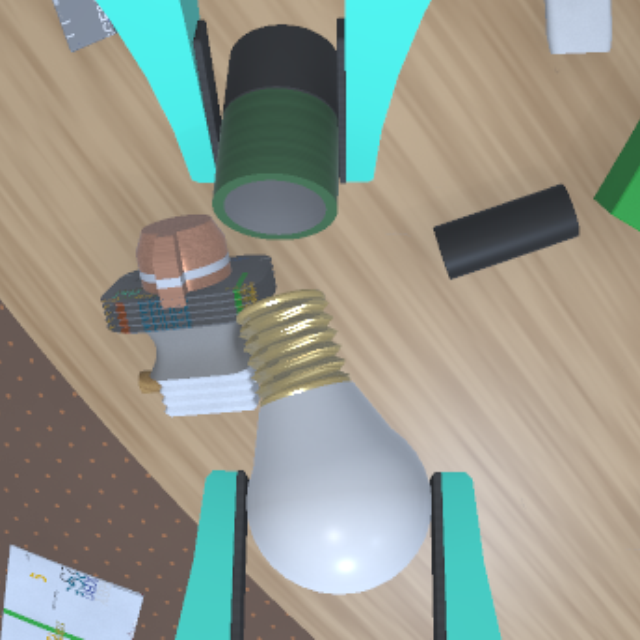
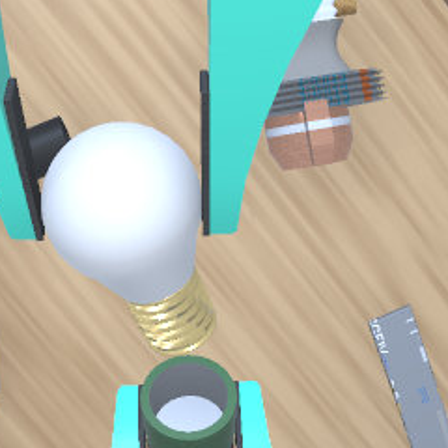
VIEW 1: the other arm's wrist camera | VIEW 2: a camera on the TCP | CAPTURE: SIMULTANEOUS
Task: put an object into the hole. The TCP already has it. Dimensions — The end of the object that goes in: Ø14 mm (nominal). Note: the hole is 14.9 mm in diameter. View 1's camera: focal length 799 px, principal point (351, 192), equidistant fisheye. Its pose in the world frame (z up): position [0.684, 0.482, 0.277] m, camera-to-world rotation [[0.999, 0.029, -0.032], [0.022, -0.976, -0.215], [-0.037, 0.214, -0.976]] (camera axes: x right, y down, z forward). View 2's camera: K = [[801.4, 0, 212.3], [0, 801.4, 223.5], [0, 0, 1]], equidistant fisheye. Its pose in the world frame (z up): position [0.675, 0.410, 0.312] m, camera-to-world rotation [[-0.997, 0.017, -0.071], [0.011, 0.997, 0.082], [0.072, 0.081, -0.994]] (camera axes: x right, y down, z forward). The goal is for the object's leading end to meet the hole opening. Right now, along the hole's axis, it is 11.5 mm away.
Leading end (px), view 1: (279, 304)
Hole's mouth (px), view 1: (274, 208)
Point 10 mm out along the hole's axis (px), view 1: (271, 270)
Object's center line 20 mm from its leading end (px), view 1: (318, 436)
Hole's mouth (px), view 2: (188, 396)
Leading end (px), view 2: (182, 329)
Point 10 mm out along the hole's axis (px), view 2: (187, 370)
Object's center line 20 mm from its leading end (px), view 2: (143, 248)
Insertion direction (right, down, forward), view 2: [0.00, 0.64, 0.77]
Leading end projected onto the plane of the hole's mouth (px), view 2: (184, 360)
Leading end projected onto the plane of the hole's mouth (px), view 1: (283, 236)

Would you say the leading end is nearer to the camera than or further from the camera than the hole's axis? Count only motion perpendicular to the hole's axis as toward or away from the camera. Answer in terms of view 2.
Further

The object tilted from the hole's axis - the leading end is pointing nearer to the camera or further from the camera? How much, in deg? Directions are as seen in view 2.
13° nearer

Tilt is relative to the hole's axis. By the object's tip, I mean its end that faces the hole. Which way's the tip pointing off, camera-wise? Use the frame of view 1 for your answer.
Toward the camera.

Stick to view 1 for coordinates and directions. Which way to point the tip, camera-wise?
Away from the camera.
